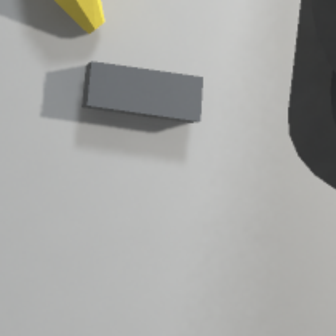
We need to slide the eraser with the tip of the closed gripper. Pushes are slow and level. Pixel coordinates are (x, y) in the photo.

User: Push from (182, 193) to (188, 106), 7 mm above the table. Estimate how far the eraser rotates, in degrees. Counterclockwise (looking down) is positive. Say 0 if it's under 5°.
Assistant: 21
